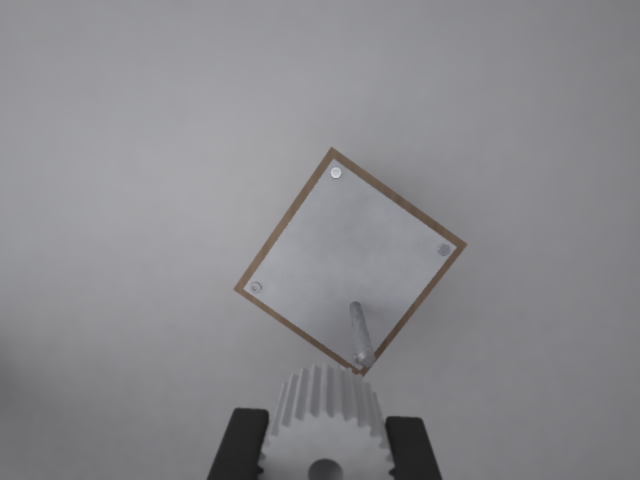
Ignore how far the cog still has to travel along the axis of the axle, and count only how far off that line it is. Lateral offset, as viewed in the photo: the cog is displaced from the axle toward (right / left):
Left
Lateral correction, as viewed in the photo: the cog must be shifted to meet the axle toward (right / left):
Right
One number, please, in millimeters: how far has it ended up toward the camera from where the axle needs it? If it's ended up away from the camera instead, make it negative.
-1.9 mm
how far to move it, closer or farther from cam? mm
closer, 1.9 mm
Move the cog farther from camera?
No
